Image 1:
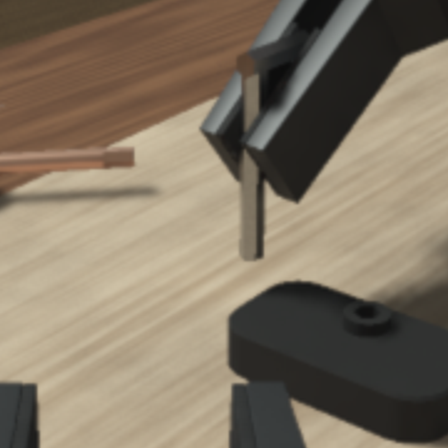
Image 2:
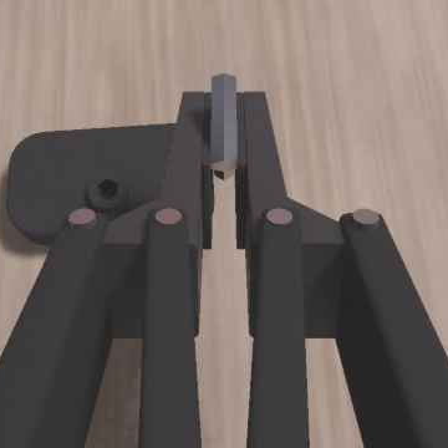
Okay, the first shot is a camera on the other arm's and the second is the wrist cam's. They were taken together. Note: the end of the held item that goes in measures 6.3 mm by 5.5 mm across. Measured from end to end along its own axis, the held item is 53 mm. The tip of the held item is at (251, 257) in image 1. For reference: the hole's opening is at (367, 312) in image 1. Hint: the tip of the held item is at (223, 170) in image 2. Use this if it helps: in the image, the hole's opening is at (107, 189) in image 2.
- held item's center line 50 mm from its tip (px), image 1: (254, 61)
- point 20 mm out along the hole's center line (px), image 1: (373, 236)
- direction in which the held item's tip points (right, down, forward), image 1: [0.04, 0.81, 0.58]
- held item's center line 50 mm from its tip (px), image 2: (223, 92)
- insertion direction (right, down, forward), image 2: [0.00, 0.41, 0.91]
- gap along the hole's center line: 5 mm
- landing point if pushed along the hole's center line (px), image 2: (223, 176)
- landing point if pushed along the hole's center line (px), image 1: (251, 273)
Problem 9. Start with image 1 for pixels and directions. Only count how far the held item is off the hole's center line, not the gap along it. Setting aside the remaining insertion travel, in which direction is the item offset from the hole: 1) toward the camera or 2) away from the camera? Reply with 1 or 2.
2
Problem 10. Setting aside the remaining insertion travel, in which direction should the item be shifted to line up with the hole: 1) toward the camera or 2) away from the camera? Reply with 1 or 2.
1
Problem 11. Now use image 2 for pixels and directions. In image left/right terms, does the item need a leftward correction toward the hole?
Yes
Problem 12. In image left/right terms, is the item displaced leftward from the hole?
No
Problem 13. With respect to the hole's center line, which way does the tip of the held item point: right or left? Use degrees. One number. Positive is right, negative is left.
0
